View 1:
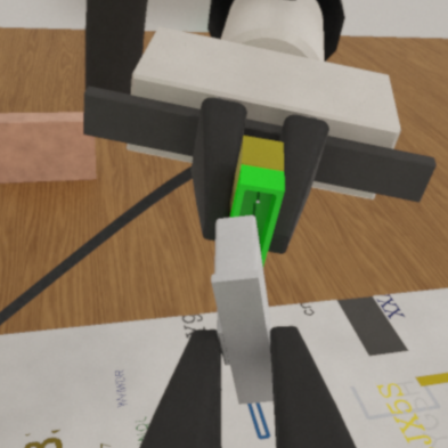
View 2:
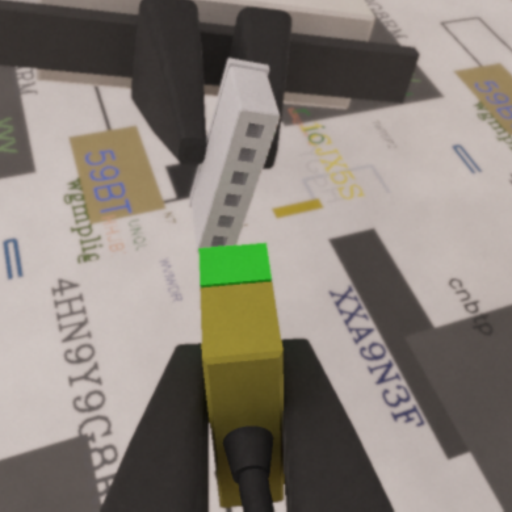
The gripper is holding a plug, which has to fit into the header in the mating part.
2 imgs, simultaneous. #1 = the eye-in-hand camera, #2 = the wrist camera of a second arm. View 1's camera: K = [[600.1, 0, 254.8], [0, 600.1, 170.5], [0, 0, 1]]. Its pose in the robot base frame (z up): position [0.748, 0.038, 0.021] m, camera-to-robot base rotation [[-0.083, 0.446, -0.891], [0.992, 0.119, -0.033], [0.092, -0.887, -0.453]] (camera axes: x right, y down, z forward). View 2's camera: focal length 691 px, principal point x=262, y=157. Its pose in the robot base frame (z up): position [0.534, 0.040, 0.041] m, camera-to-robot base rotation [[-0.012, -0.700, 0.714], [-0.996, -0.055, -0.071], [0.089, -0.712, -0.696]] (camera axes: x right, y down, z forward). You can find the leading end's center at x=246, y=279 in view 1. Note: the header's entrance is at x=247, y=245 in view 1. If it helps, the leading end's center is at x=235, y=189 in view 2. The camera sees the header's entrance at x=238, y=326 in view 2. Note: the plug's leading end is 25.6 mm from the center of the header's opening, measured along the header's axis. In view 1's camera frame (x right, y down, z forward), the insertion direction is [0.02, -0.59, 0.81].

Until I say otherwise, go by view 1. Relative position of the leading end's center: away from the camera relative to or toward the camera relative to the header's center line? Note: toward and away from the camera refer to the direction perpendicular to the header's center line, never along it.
toward
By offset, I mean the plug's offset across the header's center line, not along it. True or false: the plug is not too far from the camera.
True
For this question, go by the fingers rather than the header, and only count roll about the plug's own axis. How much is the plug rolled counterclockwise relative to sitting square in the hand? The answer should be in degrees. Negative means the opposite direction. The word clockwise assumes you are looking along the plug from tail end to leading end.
5
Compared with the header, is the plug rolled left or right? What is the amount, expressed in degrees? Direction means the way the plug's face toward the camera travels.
left, 17°
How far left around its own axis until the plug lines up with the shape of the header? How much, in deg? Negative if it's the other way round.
-17
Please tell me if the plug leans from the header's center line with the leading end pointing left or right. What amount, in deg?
left, 3°
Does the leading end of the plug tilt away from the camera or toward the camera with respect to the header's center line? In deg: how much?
0°
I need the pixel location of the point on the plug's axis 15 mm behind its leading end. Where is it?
x=247, y=330
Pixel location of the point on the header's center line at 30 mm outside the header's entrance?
x=243, y=330
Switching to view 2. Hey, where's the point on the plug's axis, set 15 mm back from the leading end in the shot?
x=228, y=148
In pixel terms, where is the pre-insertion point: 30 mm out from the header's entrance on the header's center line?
x=228, y=223
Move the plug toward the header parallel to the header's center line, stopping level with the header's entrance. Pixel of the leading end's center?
x=245, y=277
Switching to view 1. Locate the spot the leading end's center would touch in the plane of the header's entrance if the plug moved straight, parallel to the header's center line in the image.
x=249, y=209
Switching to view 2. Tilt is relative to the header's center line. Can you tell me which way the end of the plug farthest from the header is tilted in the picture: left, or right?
Left
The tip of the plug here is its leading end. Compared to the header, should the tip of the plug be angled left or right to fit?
Left.
